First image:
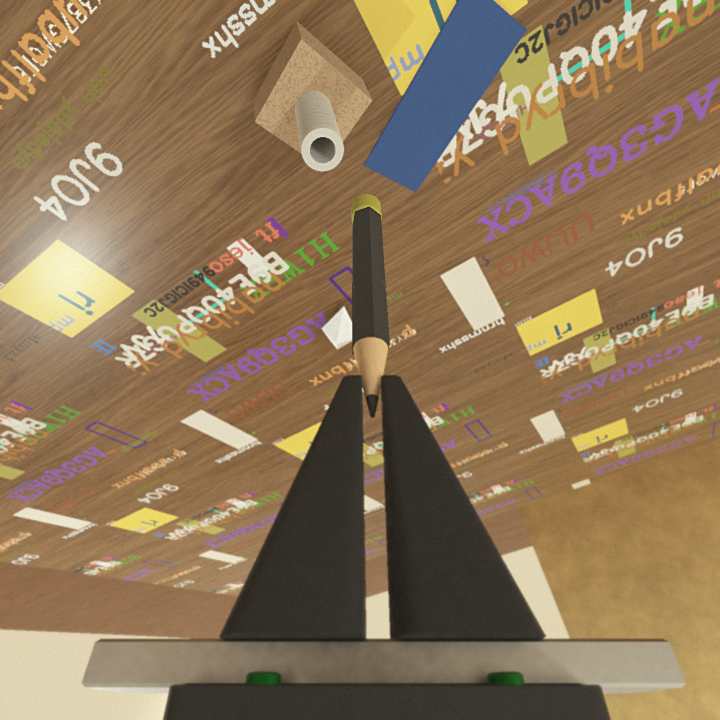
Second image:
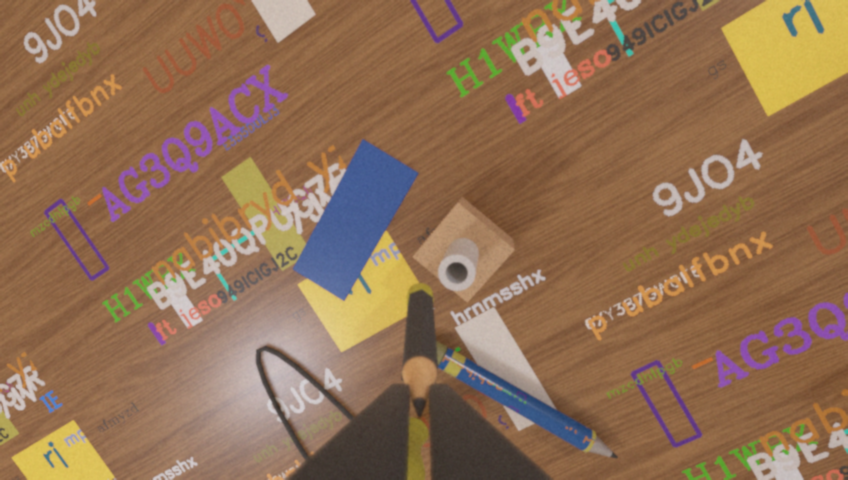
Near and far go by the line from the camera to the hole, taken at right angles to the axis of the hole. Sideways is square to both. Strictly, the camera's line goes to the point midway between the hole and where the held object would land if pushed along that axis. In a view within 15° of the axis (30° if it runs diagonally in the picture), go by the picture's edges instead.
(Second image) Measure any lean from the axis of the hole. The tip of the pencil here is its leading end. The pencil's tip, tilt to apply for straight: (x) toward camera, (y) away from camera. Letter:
x

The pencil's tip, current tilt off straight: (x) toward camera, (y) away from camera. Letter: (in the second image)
y

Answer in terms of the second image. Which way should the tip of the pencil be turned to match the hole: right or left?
Right

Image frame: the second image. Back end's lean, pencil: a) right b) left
a

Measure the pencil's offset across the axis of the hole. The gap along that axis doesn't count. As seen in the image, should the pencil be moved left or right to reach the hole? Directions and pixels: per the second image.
Right

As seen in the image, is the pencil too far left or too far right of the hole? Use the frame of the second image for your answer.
Too far left
